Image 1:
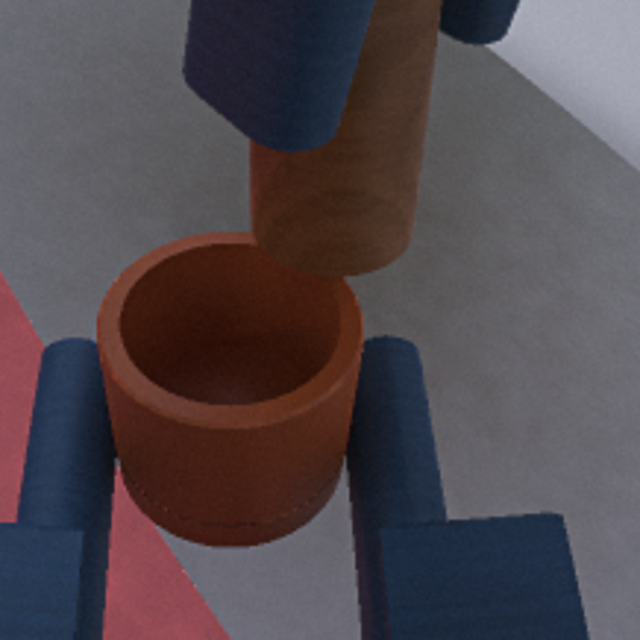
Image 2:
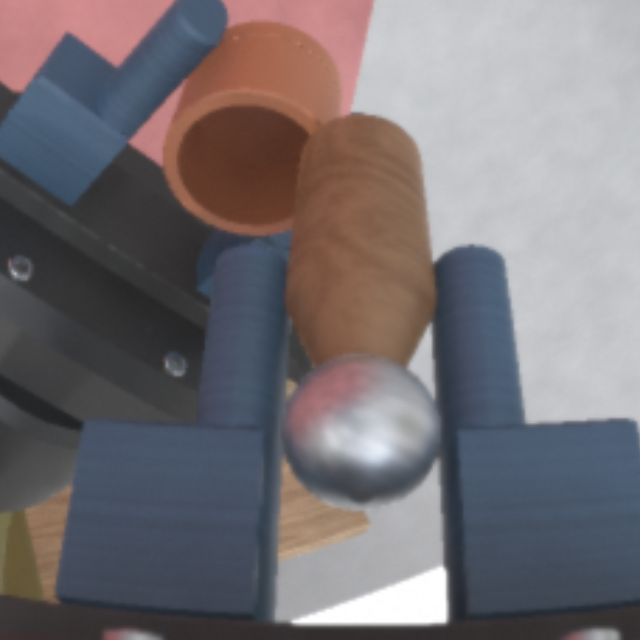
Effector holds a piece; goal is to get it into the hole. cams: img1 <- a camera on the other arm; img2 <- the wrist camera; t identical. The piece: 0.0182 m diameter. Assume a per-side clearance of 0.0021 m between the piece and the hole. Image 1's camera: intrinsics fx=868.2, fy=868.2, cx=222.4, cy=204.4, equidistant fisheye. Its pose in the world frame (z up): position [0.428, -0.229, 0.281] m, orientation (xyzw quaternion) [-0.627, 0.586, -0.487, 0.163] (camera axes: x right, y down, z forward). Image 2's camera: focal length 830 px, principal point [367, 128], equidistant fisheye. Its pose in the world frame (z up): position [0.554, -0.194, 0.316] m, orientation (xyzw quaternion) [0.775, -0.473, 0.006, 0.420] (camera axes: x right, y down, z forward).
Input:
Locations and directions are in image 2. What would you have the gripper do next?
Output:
Shift the piece 17 mm to the left and 4 mm further from the camera. Then slide it straight in.
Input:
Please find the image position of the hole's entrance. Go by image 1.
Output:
[230, 317]
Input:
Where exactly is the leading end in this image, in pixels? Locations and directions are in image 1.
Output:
[332, 224]
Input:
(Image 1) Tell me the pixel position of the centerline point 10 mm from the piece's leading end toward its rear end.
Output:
[336, 150]
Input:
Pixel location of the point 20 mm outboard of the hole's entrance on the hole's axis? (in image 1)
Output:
[229, 157]
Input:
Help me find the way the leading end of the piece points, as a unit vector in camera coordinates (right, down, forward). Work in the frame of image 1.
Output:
[0.03, 0.79, 0.62]
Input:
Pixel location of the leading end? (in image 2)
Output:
[360, 165]
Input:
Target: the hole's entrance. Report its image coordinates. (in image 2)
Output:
[249, 168]
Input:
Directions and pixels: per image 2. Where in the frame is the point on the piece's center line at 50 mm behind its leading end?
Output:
[360, 434]
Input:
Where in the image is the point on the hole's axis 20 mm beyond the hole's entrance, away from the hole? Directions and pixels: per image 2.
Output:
[233, 254]
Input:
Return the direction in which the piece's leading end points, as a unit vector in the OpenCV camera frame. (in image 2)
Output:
[-0.01, -0.51, 0.86]
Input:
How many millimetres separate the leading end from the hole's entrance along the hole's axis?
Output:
1 mm
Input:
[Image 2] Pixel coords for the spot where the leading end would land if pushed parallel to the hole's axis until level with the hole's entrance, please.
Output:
[360, 160]
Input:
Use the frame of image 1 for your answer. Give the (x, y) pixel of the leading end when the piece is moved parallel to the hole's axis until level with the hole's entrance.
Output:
[331, 234]
